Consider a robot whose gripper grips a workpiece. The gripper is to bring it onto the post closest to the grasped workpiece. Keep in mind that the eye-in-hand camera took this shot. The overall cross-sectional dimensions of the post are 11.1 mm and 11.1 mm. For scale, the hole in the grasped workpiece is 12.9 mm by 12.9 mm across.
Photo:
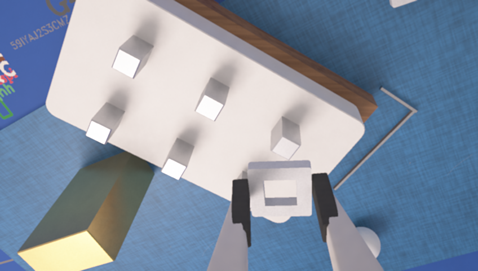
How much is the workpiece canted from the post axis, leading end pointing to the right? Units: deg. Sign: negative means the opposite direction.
0
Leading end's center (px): (280, 185)
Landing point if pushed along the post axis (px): (279, 138)
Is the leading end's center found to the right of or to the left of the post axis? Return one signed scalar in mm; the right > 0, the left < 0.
-2.7
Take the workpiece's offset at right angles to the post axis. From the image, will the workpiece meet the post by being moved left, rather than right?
No
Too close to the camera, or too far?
Too close.
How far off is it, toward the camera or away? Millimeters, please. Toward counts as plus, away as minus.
+6.0 mm
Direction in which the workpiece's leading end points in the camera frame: [0.09, -0.52, 0.85]
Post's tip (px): (285, 148)
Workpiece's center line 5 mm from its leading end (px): (280, 193)
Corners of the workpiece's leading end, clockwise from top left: (247, 161), (310, 159), (310, 207), (252, 208)
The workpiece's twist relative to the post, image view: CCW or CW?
CCW
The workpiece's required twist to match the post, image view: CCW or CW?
CW
